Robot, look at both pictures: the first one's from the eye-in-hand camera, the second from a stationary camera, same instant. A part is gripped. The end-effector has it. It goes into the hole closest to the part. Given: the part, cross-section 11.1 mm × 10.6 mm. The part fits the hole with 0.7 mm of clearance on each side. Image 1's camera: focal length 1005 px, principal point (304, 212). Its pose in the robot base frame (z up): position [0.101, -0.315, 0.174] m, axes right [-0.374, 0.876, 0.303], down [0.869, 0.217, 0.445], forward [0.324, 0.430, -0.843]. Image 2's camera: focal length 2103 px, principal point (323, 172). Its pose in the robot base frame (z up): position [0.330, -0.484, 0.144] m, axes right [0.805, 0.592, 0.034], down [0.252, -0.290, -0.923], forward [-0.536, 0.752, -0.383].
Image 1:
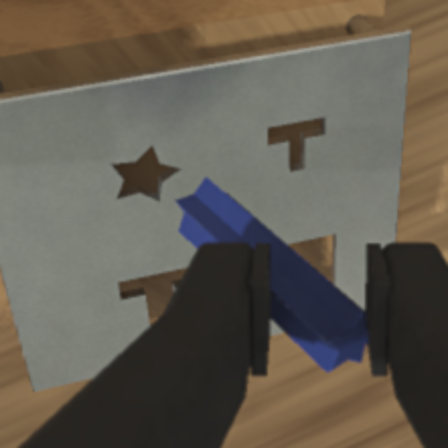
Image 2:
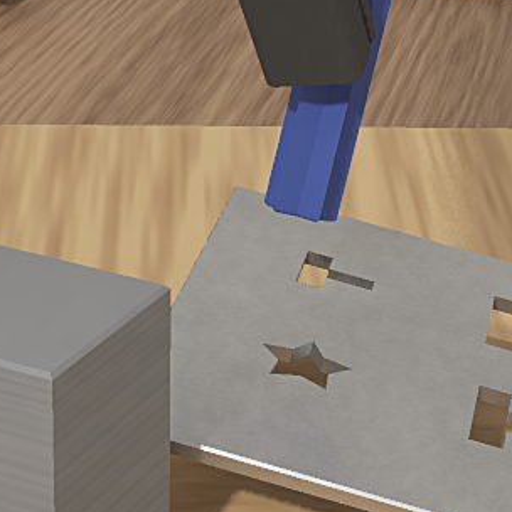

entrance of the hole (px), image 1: (144, 176)
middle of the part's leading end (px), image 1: (198, 204)
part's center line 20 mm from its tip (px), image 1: (264, 263)
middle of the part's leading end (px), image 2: (298, 214)
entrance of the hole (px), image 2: (304, 363)
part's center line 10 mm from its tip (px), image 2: (314, 148)
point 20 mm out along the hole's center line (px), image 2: (335, 244)
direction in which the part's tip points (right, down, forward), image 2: [-0.24, 0.97, 0.08]
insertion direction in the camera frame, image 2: [-0.22, 0.89, 0.40]
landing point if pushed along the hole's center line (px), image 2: (269, 331)
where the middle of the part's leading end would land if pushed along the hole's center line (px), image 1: (174, 141)

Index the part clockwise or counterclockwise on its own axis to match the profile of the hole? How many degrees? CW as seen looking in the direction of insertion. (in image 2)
0°

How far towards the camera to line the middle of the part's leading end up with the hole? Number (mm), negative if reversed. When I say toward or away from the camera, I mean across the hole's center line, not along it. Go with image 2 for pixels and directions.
6.8

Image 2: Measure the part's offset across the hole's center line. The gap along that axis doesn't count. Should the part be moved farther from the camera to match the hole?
No

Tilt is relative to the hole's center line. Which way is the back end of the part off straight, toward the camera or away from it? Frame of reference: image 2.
Away from the camera, by 19°.

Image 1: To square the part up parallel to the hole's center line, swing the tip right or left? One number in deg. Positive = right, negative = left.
19

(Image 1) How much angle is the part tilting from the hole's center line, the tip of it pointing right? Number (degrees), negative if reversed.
-19
